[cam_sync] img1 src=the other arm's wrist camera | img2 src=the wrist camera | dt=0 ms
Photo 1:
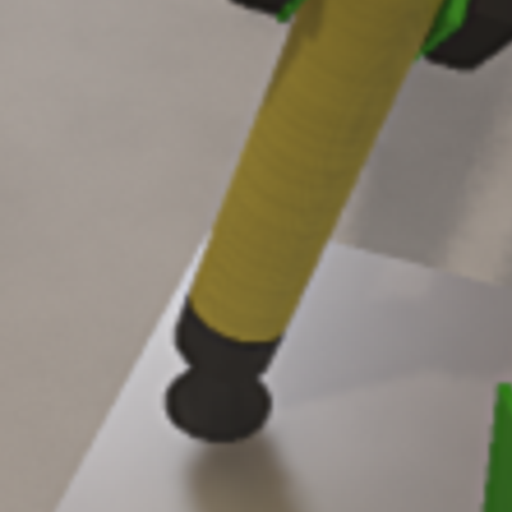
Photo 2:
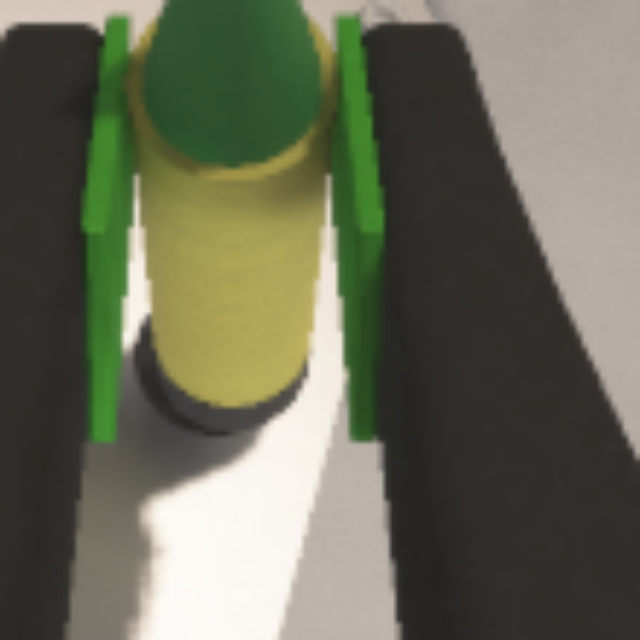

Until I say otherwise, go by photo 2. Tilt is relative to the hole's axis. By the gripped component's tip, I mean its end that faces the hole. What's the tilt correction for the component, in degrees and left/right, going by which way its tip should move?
14° left

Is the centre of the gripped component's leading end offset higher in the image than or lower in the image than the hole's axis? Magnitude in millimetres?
lower, 2.3 mm

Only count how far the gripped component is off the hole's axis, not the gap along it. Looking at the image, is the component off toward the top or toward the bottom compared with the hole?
It's off toward the bottom of the image.
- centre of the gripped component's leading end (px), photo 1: [220, 350]
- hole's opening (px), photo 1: [217, 402]
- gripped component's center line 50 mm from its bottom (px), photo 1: [362, 19]
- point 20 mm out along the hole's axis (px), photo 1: [225, 288]
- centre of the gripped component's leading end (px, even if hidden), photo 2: [232, 360]
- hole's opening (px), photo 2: [210, 359]
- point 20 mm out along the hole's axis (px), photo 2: [269, 284]
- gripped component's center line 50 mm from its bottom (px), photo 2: [232, 136]
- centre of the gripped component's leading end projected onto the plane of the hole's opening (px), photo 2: [212, 384]
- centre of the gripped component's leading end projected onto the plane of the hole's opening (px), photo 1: [217, 389]

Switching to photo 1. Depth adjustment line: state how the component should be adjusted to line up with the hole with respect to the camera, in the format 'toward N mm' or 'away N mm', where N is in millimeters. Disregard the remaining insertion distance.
toward 2.3 mm

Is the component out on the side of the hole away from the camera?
Yes
